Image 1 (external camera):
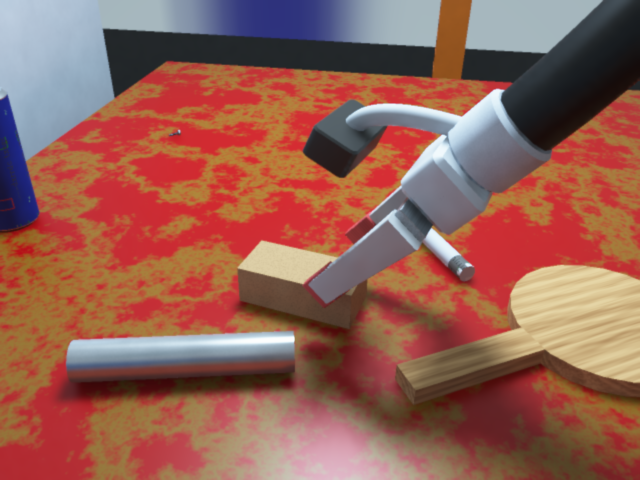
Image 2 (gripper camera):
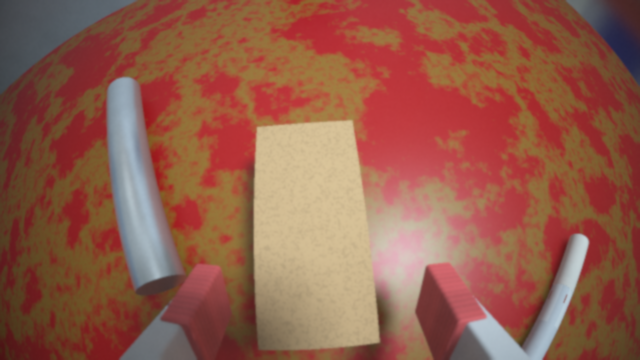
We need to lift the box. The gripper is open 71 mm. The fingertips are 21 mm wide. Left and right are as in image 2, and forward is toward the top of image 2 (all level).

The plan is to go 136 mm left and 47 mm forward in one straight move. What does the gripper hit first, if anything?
The box
